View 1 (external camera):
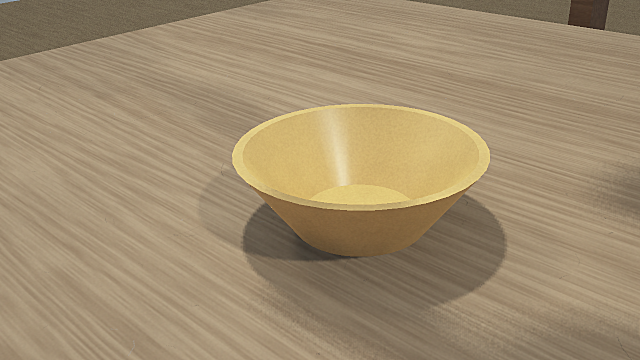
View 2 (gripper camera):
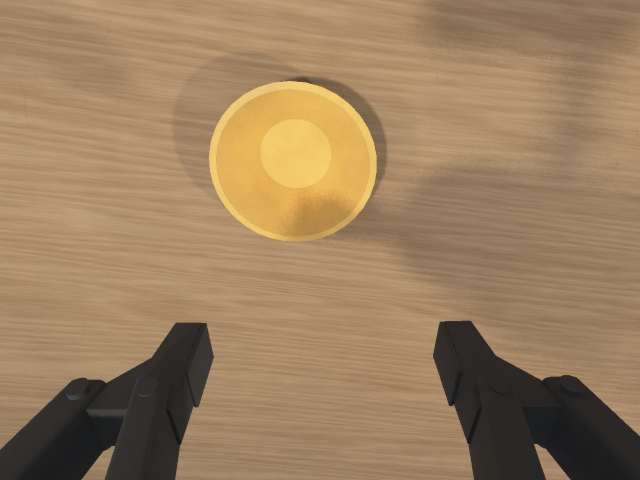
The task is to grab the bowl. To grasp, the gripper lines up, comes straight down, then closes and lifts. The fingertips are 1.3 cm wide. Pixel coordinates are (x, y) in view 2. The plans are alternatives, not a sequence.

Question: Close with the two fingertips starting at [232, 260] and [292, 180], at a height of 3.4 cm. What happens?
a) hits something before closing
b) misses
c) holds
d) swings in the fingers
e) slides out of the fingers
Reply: b

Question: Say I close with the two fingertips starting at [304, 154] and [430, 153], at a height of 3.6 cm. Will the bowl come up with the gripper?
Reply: No.

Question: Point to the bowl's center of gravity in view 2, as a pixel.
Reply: [295, 160]
